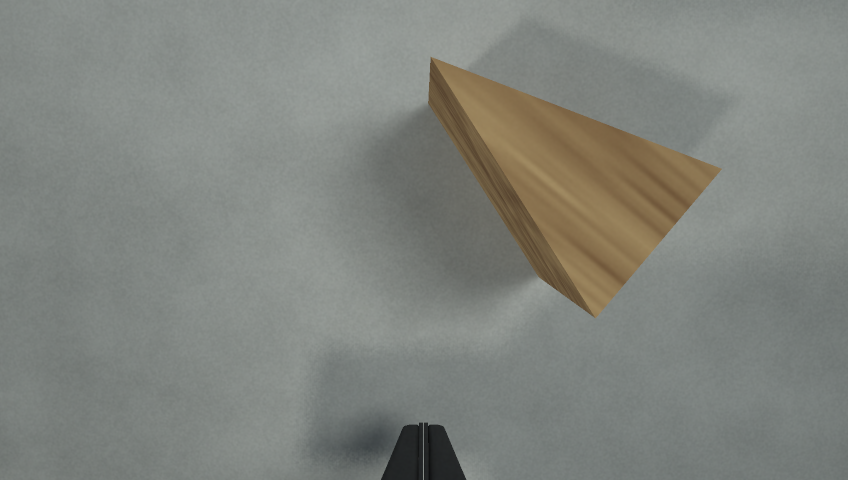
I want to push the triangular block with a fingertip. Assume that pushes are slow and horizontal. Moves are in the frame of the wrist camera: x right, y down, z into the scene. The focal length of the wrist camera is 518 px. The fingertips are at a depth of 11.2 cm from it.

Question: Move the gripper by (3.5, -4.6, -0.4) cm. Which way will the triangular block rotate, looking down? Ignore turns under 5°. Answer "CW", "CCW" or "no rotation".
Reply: CCW
